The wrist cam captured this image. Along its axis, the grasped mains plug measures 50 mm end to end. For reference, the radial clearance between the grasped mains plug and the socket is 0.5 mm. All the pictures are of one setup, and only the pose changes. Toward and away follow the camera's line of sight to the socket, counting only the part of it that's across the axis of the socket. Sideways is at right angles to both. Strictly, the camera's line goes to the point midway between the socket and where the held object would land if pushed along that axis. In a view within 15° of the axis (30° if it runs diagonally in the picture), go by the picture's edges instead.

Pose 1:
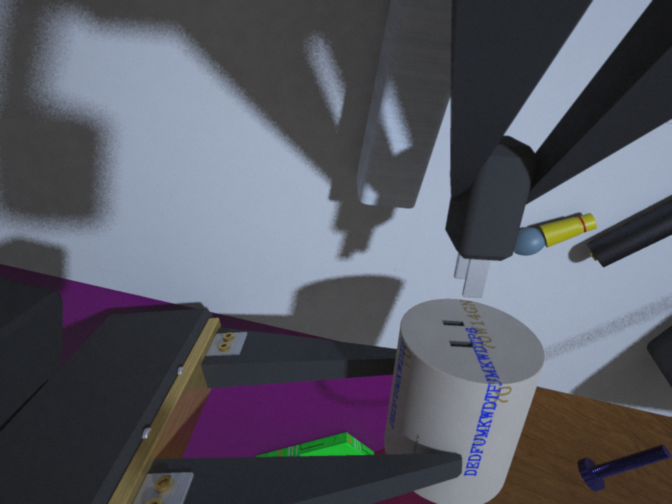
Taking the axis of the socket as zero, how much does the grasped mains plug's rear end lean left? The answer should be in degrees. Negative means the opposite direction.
0
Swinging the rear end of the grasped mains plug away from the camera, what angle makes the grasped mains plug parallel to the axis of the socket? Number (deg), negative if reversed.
0
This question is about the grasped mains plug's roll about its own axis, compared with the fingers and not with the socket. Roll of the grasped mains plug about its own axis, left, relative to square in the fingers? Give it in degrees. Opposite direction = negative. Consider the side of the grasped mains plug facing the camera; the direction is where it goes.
0
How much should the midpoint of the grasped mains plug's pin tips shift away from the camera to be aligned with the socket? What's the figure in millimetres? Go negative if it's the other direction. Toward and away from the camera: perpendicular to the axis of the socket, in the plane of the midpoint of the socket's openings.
0

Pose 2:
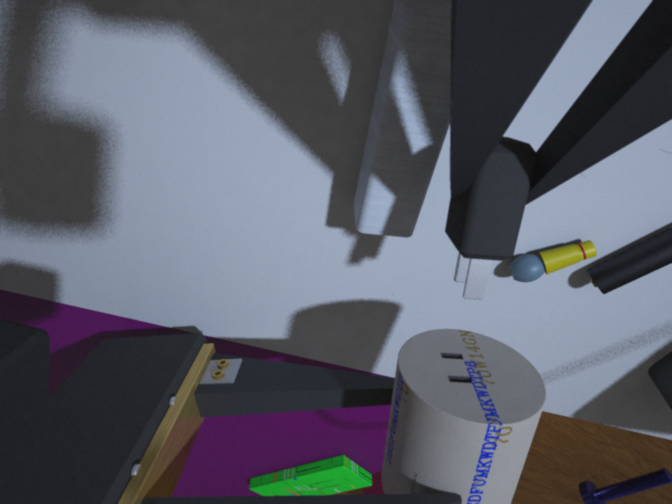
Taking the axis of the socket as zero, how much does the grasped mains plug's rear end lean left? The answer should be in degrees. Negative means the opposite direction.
0
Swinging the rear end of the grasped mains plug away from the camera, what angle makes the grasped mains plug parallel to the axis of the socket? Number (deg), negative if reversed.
-2
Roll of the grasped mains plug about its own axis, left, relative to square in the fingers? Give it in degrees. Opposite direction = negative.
0
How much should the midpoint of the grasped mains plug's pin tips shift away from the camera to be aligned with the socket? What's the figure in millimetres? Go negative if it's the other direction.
-5

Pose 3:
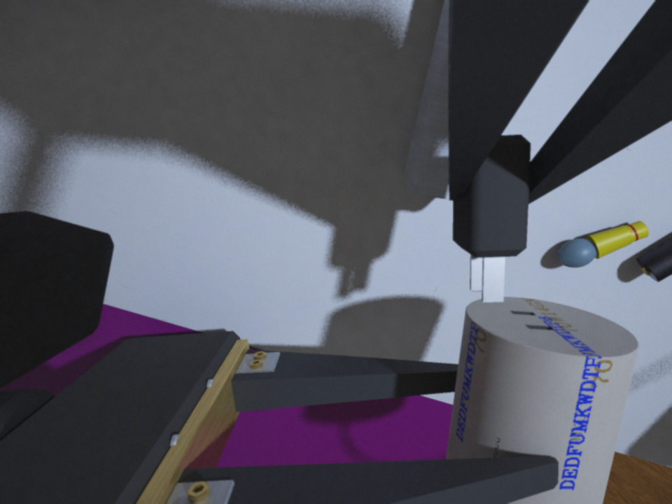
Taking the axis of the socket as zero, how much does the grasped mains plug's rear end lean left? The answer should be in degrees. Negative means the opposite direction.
6
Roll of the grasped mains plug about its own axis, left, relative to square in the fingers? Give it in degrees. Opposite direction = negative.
0
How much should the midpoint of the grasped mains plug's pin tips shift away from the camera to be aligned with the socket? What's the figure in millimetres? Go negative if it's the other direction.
7

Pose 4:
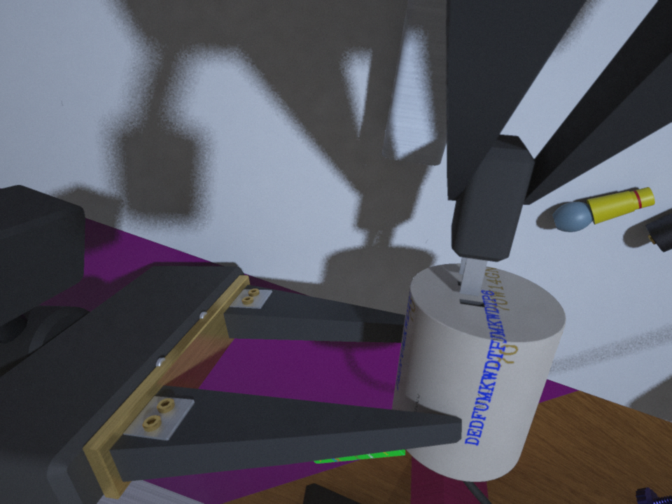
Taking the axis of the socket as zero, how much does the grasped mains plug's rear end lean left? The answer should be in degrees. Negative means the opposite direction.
-1
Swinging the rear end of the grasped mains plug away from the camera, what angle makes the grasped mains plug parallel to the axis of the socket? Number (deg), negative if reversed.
4
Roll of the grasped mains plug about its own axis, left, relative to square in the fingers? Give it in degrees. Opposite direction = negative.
11
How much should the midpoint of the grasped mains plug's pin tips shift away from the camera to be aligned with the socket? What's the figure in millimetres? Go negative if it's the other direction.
-3

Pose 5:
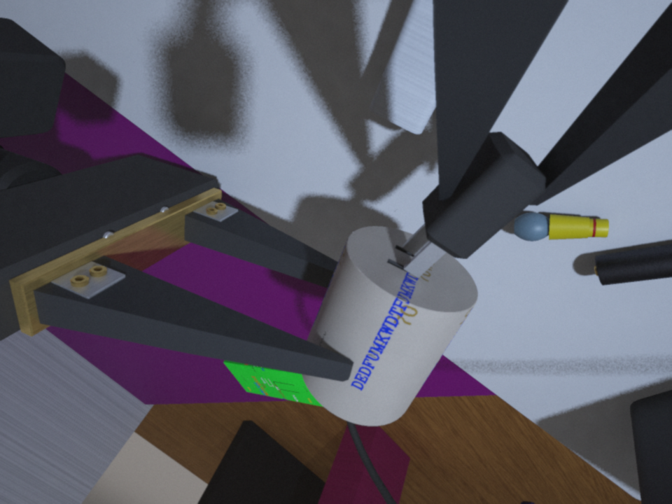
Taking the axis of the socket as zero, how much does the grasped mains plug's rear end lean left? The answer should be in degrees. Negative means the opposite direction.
-17
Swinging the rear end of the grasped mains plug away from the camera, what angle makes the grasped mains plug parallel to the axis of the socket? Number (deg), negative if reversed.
0
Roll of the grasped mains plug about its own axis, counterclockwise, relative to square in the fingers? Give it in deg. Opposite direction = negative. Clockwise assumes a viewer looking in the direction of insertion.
-4
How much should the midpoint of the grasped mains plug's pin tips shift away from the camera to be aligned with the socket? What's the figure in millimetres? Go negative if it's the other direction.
3

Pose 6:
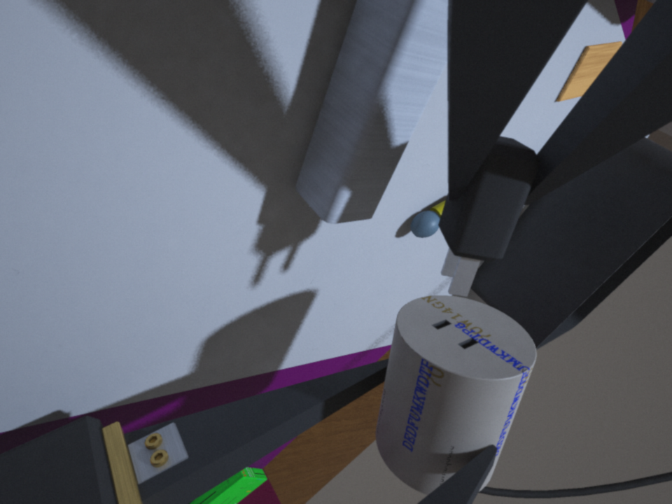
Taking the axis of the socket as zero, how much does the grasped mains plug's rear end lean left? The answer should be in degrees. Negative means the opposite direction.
-5
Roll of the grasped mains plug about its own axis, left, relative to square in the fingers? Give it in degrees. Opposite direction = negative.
0

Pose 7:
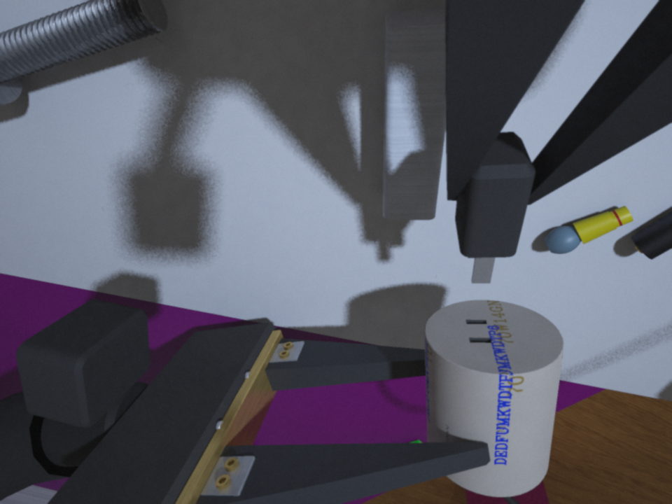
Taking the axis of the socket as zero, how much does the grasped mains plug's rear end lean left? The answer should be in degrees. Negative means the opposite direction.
-5
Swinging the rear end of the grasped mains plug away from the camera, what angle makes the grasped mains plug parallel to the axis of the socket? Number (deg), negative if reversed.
20
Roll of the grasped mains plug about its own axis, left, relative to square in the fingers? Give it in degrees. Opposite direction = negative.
3
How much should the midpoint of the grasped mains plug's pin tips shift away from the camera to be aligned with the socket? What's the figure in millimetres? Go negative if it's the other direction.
2

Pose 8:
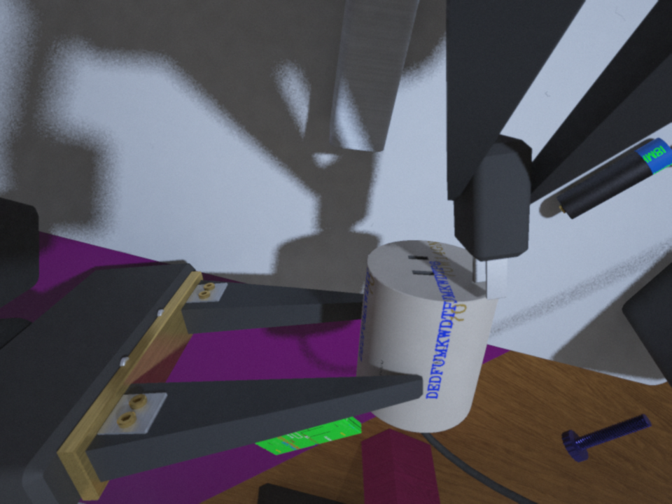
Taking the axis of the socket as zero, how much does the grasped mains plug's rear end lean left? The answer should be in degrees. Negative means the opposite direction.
11
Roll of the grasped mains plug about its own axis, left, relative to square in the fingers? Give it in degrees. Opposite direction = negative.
-4
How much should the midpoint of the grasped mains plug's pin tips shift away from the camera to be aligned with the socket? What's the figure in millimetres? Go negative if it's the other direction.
12
